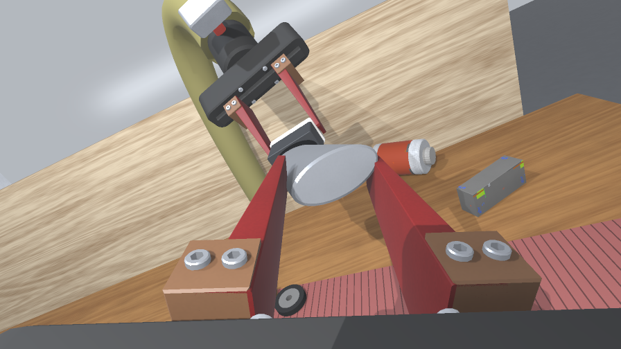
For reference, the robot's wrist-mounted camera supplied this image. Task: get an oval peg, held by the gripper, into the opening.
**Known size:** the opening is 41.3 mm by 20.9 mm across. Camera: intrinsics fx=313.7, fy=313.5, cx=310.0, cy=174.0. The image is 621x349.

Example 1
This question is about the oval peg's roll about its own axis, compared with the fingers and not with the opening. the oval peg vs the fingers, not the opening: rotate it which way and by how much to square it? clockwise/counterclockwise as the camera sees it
clockwise, 25.0°

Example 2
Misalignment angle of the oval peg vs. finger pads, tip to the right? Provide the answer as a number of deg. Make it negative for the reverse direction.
-10.4

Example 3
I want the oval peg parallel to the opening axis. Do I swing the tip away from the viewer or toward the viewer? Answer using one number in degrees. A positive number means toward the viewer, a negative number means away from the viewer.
+19.7

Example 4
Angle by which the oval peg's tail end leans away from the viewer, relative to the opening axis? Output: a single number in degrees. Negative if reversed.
-19.7

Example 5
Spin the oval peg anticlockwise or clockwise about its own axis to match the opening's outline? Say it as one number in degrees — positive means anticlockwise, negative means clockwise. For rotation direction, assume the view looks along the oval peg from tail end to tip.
+7.8

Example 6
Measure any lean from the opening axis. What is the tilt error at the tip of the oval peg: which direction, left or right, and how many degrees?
Left, 7.7°

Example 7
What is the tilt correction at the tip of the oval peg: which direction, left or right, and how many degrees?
Right, 7.7°
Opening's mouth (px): (296, 156)
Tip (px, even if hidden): (296, 160)
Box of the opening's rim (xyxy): [275, 140, 317, 171]
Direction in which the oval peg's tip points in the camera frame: [-0.18, -0.09, 0.98]
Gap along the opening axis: 10.0 mm
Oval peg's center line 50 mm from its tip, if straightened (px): (293, 187)
